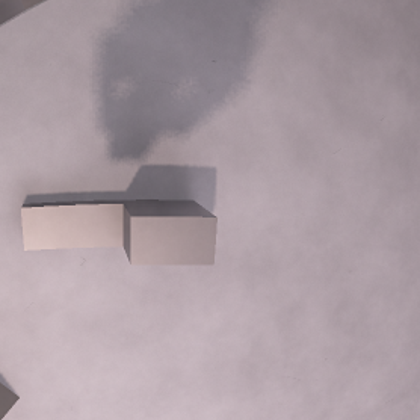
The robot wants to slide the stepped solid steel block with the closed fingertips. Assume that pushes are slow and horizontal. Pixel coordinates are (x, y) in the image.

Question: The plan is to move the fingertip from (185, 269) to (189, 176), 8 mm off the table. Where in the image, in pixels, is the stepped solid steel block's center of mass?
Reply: (140, 227)

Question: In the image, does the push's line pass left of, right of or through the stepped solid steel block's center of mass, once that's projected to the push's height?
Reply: Right of it

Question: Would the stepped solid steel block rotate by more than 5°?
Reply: Yes.
